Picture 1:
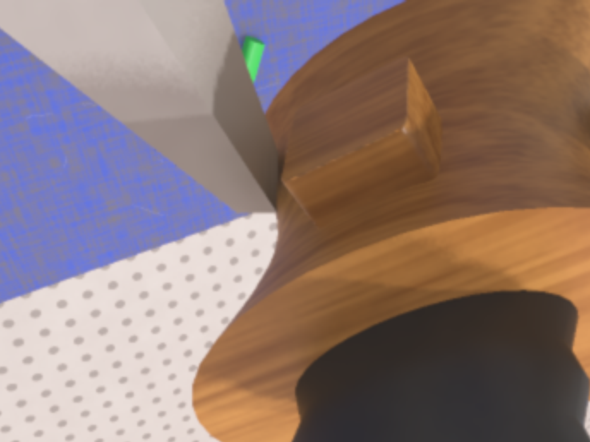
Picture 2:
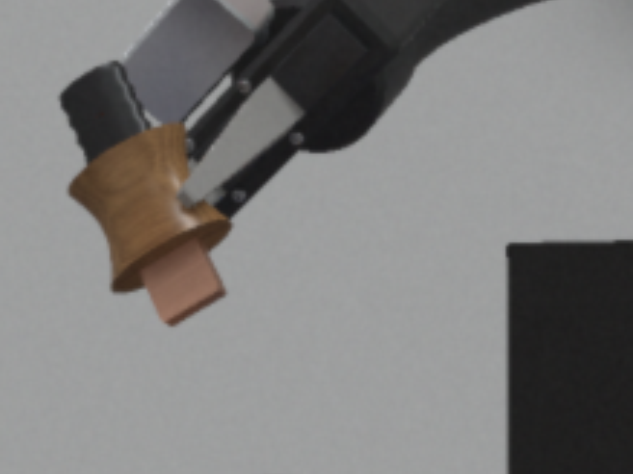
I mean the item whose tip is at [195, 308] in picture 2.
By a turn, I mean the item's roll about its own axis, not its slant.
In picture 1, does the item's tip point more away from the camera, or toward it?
Away
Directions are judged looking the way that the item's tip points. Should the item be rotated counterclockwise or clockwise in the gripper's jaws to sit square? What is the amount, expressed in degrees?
Clockwise, 26.6°
